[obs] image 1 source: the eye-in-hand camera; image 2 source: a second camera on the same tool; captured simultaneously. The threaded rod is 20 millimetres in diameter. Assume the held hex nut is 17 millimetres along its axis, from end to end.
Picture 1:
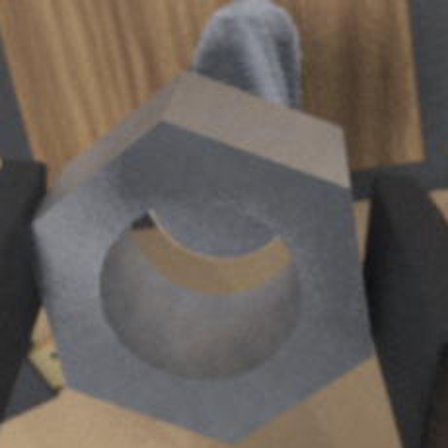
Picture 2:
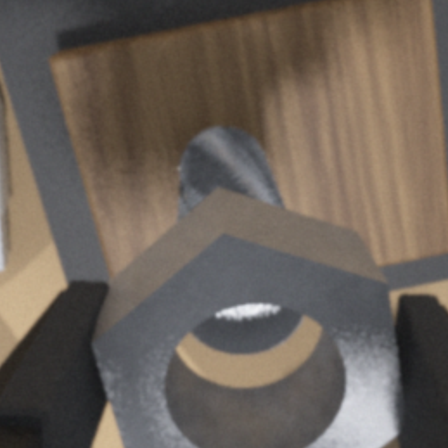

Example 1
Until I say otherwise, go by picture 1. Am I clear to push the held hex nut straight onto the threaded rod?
Yes. It's lined up and straight, so guide it straight on.
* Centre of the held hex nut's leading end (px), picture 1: (215, 219)
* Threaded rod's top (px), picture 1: (220, 194)
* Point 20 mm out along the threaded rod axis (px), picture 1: (204, 274)
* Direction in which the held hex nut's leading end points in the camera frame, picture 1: [0.07, -0.36, 0.93]
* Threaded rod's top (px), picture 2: (243, 297)
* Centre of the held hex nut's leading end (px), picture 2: (246, 320)
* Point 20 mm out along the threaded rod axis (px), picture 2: (253, 367)
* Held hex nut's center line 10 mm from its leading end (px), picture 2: (252, 357)
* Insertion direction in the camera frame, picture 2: [-0.10, -0.37, 0.92]
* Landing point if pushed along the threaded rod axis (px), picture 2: (243, 297)
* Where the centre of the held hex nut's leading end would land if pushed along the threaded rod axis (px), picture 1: (220, 193)
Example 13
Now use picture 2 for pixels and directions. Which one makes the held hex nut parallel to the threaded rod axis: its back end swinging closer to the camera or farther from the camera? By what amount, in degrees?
0.4° closer
